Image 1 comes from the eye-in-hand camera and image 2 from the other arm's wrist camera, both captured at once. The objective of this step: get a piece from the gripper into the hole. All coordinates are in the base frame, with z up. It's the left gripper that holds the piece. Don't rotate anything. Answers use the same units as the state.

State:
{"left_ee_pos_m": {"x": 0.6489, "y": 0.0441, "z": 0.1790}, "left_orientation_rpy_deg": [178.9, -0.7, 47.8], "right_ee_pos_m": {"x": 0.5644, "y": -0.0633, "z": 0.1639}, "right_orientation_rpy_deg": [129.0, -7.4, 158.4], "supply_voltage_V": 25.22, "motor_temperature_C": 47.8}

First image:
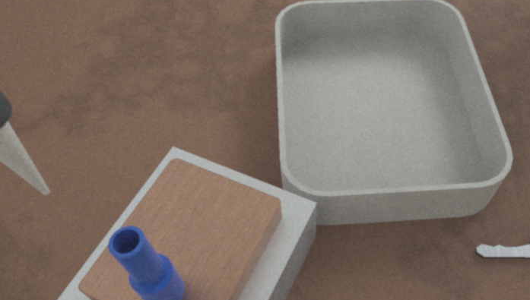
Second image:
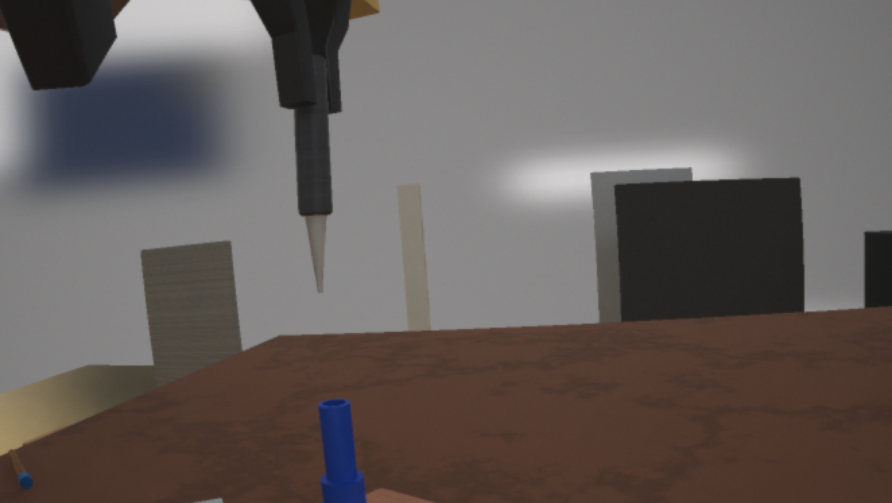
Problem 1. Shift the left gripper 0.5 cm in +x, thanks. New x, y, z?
{"x": 0.6539, "y": 0.0441, "z": 0.1790}
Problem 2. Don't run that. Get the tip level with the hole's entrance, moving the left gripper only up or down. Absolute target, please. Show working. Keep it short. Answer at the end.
Now at {"x": 0.6489, "y": 0.0441, "z": 0.1790}
Move by {"x": 0.0000, "y": 0.0000, "z": -0.0336}
x: 0.6489 + 0.0000 = 0.6489
y: 0.0441 + 0.0000 = 0.0441
z: 0.1790 - 0.0336 = 0.1454
Answer: {"x": 0.6489, "y": 0.0441, "z": 0.1454}
